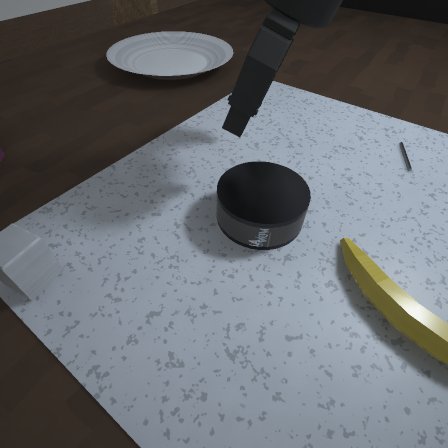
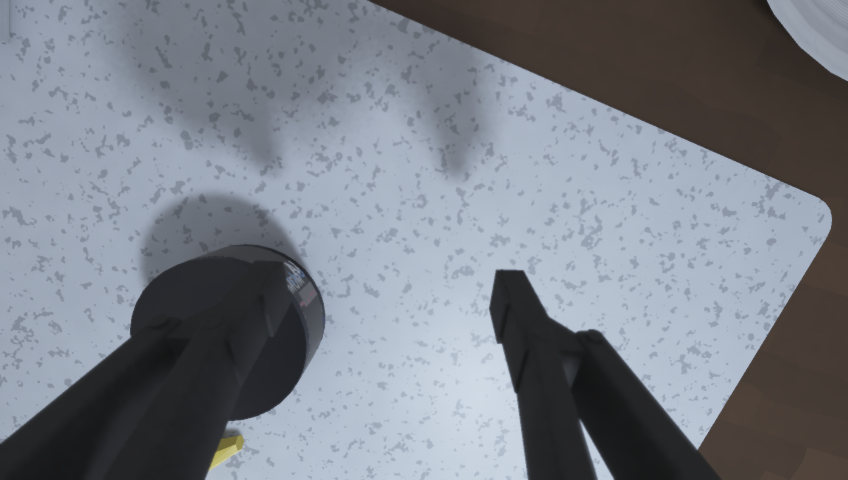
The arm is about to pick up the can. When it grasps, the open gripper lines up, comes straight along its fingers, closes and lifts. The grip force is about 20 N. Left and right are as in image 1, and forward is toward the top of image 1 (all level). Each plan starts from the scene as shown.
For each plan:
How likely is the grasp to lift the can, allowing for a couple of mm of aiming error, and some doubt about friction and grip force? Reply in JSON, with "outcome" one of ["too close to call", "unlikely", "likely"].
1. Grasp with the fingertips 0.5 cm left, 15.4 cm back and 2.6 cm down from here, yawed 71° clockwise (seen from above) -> {"outcome": "unlikely"}
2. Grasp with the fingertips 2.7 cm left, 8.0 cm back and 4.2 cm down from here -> {"outcome": "unlikely"}
